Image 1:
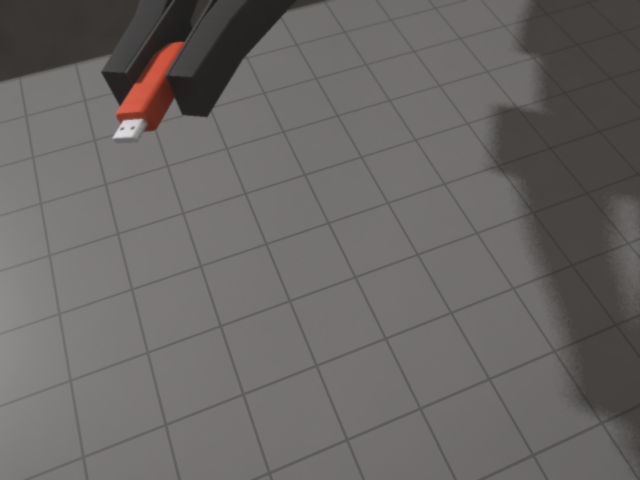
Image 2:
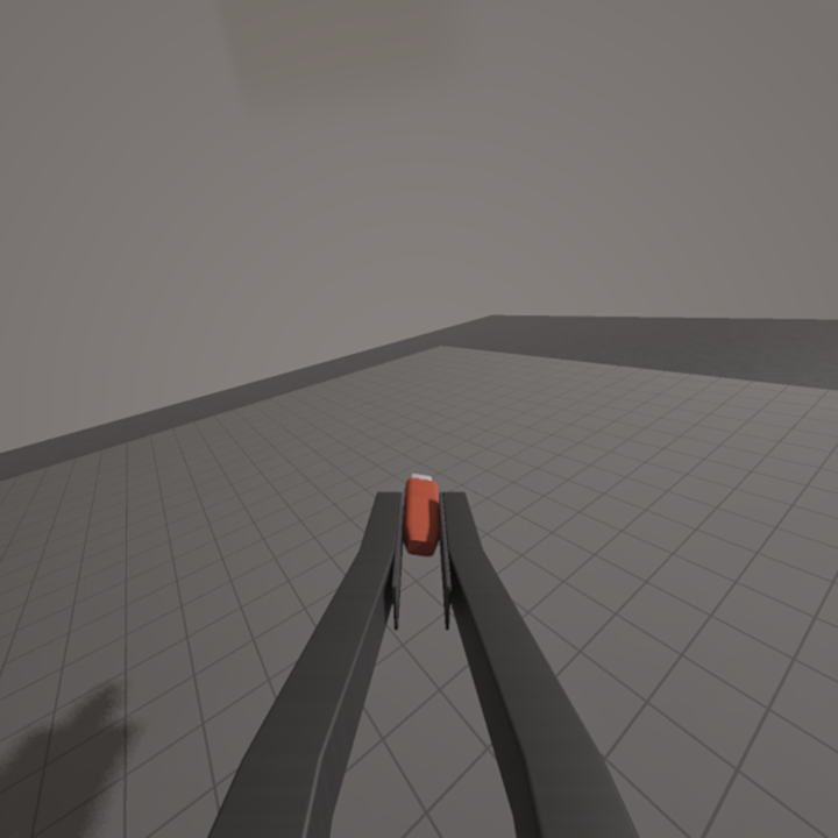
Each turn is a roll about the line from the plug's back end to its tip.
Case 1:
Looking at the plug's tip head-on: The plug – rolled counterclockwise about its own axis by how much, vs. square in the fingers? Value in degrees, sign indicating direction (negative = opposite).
11
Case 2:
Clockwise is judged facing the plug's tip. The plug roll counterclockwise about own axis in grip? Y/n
yes
